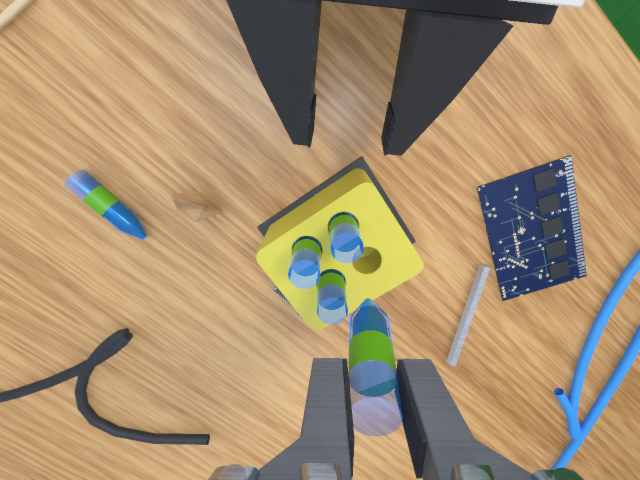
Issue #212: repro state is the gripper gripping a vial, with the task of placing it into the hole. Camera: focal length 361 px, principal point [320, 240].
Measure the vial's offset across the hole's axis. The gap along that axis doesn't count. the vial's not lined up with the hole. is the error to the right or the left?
to the left

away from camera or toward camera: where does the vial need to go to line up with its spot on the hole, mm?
away from camera, 4.4 mm

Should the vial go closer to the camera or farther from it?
Farther

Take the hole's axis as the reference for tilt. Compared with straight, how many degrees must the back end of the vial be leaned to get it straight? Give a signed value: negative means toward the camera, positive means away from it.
-3°

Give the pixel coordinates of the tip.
[368, 302]

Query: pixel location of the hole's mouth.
[367, 261]

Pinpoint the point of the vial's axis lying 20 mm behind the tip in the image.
[370, 340]

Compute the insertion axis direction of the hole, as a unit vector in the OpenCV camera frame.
[0.01, -0.35, 0.94]

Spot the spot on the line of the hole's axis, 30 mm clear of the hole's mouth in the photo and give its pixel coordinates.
[375, 292]

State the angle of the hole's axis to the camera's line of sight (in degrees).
24

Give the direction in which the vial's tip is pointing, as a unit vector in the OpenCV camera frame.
[0.09, -0.42, 0.91]

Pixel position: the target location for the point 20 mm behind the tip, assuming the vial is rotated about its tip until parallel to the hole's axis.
[376, 336]

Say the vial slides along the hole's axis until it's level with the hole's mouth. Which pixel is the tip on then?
[357, 254]

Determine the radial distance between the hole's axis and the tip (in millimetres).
5.7
